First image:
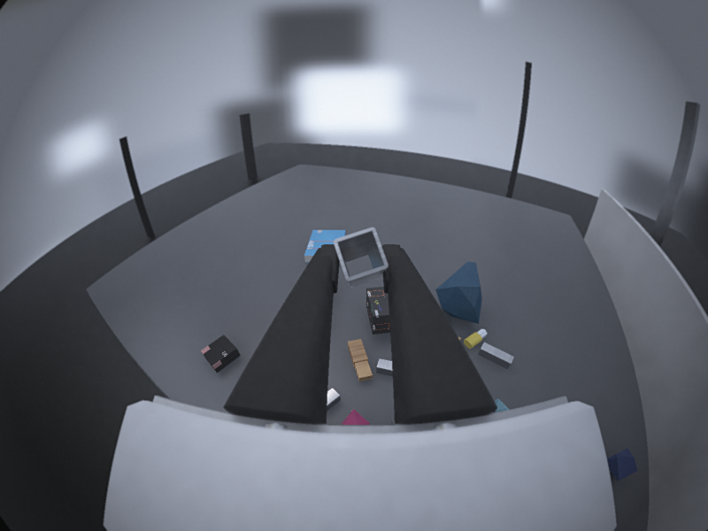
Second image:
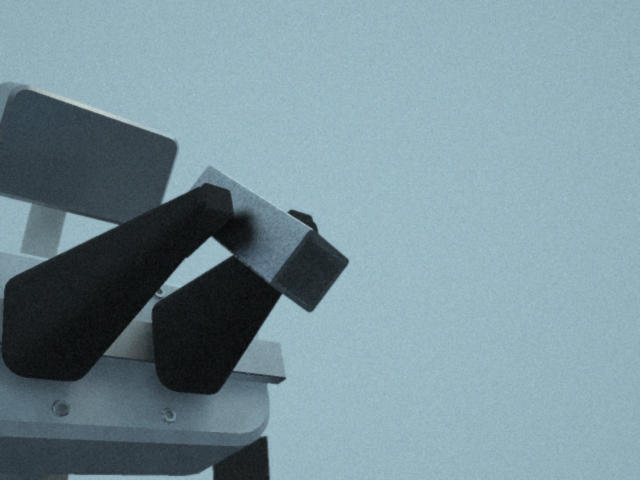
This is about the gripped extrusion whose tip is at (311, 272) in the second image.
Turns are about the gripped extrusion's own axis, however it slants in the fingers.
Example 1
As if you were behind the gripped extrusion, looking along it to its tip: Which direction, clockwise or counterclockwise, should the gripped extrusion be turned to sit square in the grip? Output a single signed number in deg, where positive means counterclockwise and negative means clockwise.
-18.7
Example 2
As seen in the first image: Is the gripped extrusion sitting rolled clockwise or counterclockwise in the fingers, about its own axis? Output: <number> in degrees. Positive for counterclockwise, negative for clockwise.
18.7
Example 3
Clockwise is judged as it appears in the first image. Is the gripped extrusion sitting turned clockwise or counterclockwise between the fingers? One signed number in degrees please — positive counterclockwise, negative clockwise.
18.7
